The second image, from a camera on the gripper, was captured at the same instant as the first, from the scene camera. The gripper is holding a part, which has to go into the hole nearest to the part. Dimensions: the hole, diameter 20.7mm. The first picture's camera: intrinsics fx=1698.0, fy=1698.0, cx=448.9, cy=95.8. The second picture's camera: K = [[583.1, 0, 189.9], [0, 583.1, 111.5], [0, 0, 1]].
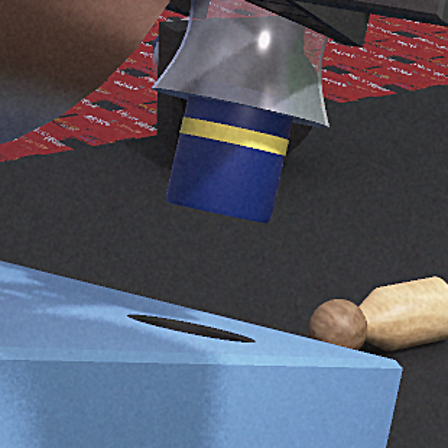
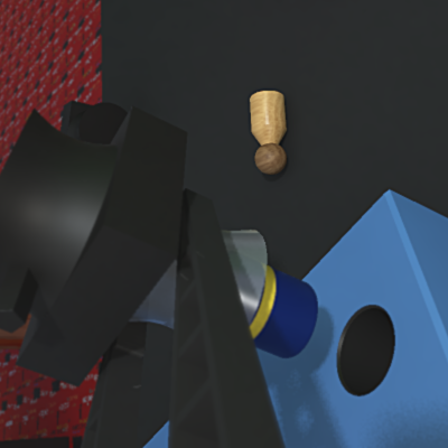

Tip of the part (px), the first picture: (217, 212)
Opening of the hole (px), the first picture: (191, 328)
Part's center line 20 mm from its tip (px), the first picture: (243, 98)
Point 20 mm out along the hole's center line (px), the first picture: (217, 212)
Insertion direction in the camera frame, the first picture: [-0.21, 0.97, -0.08]
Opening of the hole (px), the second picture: (364, 348)
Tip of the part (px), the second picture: (296, 320)
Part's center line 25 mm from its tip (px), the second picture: (205, 282)
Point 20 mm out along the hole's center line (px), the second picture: (296, 320)
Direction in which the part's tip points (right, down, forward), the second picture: [0.88, 0.43, 0.22]
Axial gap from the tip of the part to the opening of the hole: 0.0200 m
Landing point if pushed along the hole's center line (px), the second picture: (364, 348)
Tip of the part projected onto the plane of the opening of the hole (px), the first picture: (191, 328)
